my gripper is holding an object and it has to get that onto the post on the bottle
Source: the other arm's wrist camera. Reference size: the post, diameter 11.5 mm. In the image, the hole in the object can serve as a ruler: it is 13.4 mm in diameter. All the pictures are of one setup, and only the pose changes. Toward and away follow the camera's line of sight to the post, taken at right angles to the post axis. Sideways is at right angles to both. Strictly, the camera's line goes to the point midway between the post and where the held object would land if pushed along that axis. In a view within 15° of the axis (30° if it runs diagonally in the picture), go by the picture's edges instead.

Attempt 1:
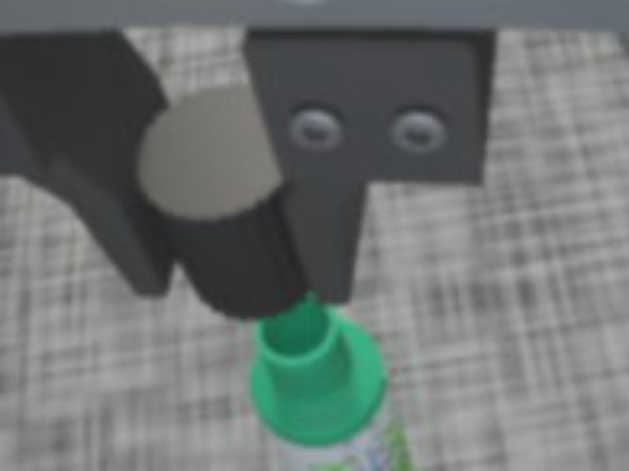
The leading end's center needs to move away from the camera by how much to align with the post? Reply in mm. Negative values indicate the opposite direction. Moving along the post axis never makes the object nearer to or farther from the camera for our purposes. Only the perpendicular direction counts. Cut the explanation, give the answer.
2

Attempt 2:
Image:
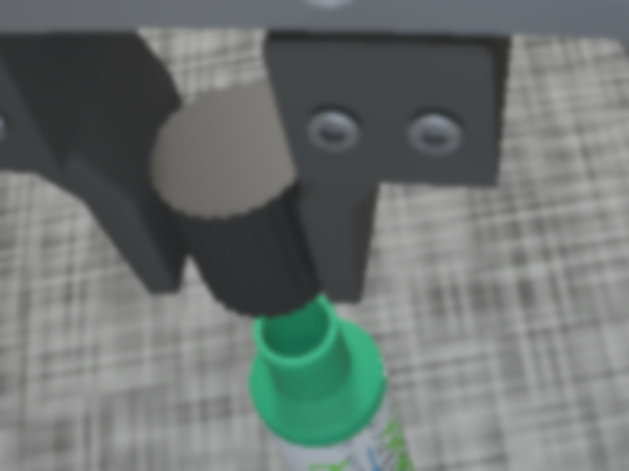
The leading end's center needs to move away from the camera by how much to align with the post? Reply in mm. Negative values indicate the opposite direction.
2

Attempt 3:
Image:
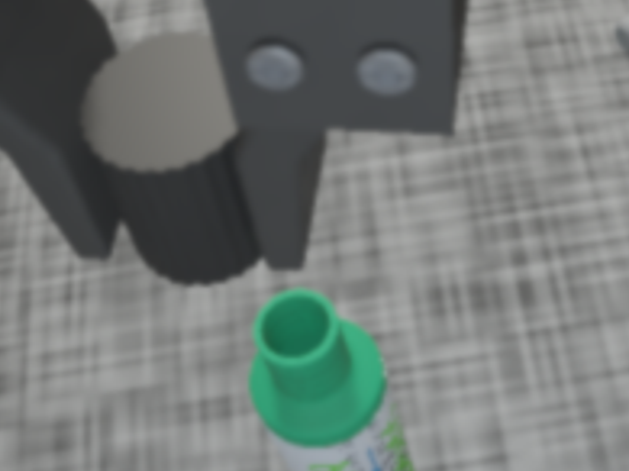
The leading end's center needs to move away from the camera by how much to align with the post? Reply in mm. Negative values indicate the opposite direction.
1

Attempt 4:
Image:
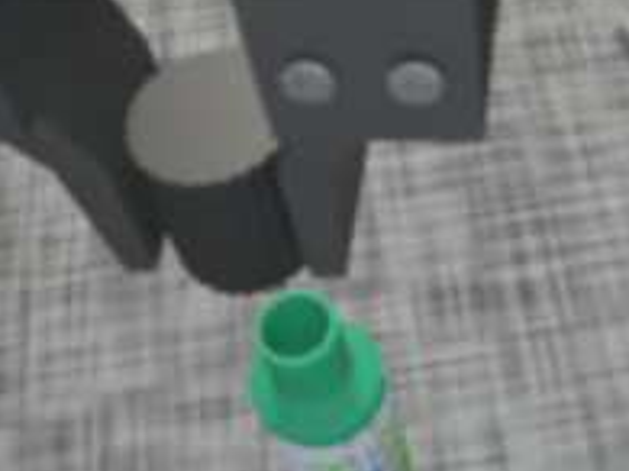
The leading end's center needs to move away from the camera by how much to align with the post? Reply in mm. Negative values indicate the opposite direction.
2

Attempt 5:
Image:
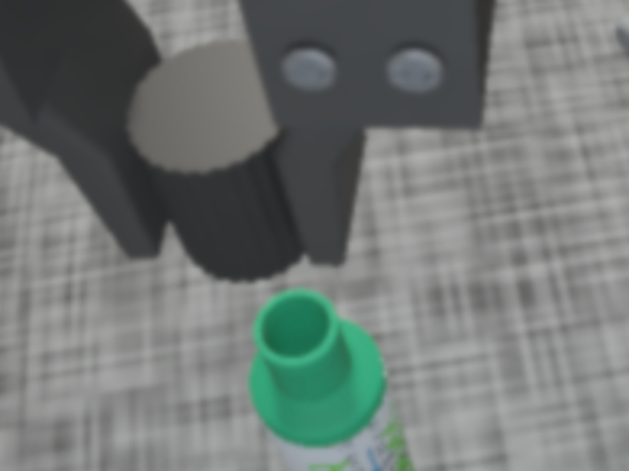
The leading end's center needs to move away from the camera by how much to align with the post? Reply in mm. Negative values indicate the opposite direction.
0

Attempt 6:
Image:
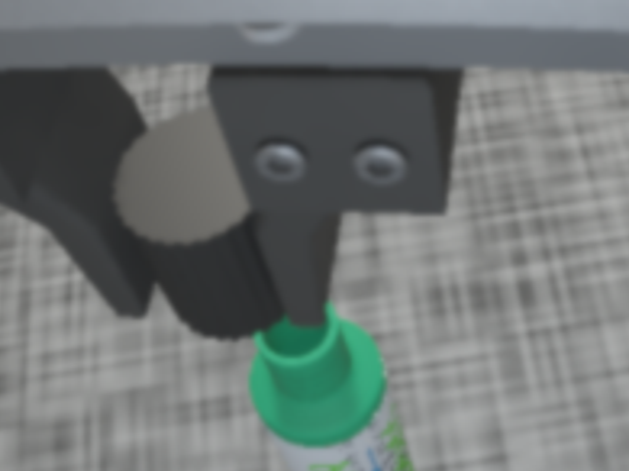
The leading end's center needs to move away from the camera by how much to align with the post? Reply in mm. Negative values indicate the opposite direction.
1

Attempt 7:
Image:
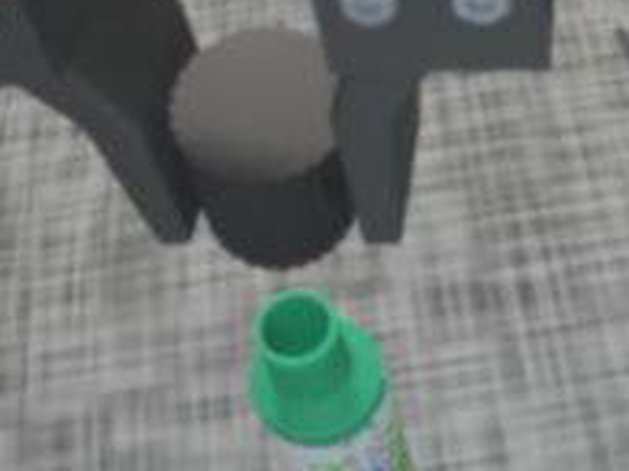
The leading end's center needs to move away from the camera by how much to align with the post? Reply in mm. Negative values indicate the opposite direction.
2

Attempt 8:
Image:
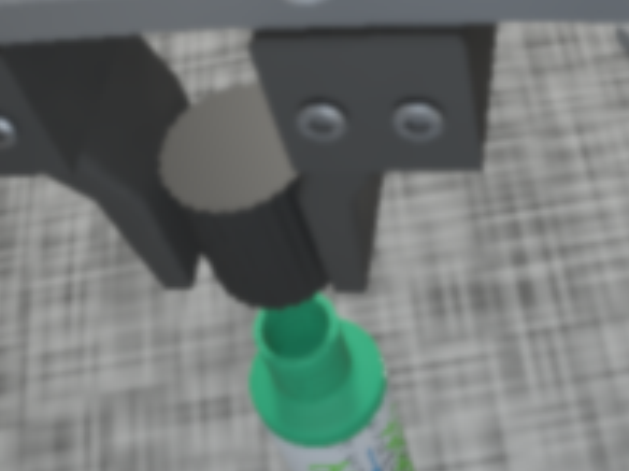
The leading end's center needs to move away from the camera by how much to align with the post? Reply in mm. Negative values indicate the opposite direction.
-1
